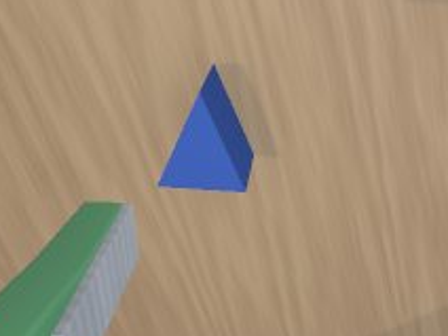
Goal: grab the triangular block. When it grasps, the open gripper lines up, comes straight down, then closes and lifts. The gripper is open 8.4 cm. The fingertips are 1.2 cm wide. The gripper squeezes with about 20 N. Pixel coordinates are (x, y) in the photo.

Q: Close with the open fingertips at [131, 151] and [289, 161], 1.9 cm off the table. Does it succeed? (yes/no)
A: yes
